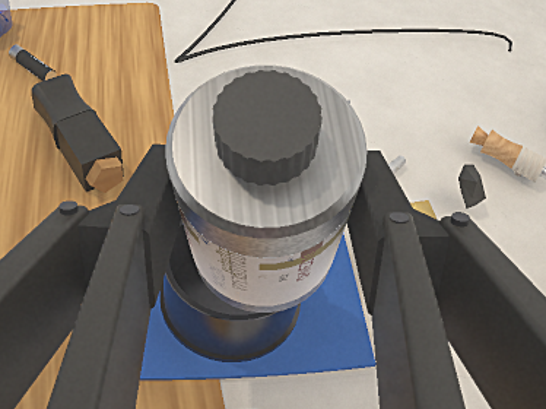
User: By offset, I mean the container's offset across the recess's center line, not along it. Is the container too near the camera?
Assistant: Yes
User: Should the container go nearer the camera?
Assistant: No
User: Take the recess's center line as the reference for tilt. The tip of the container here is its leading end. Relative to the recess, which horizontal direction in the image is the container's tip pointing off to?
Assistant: Right
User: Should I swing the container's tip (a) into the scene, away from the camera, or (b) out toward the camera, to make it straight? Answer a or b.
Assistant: b
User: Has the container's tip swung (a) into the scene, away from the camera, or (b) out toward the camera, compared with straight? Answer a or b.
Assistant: a
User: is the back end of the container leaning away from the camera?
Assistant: no
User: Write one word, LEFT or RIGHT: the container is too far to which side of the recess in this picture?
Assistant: RIGHT
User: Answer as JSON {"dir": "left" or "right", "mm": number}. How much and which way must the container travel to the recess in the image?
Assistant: {"dir": "left", "mm": 9.8}
